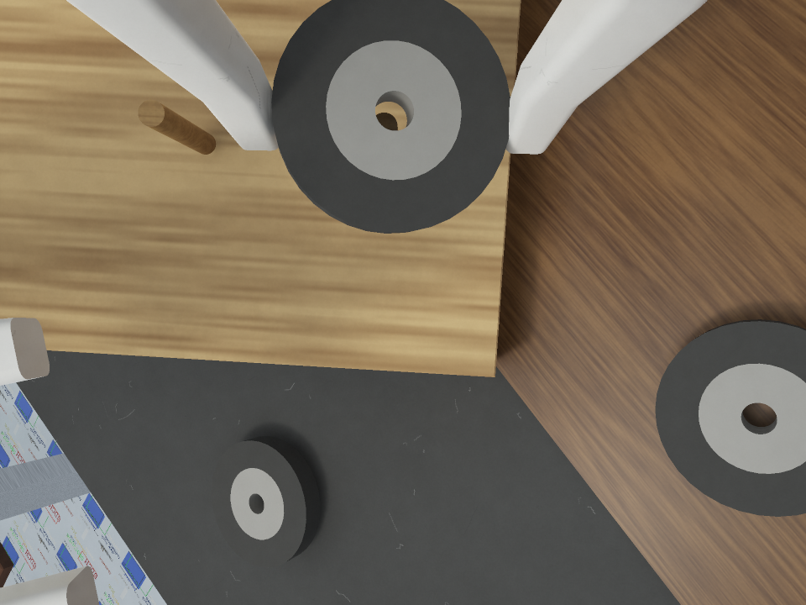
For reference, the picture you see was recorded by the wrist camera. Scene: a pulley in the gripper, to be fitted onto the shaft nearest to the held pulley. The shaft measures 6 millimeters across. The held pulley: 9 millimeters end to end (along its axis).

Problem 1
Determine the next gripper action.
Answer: Swing the pulley's rear end 9° left, pivoting on its leading end. Shift the pulley 1 mm left. Then guide it straight on.
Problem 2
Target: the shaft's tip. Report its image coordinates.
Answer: (384, 126)
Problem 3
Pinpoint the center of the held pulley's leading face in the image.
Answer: (388, 120)
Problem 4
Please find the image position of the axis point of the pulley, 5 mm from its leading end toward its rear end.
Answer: (392, 115)
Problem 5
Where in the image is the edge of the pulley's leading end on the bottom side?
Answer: (388, 233)
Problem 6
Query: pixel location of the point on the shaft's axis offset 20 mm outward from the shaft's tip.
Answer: (379, 103)
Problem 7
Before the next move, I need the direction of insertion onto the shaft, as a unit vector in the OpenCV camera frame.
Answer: [0.02, -0.06, 1.00]
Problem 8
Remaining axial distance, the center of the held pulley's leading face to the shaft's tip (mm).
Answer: Hard to tell when looking along the axis: roughly 0 to 15 mm. A side view would help.
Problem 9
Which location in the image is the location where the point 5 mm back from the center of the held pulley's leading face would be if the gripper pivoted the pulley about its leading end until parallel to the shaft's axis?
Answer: (388, 114)
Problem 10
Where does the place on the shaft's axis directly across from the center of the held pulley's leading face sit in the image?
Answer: (383, 121)
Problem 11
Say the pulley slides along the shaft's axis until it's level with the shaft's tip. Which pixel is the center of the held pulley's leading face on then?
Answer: (389, 125)
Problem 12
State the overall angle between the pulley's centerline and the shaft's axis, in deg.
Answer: 9°
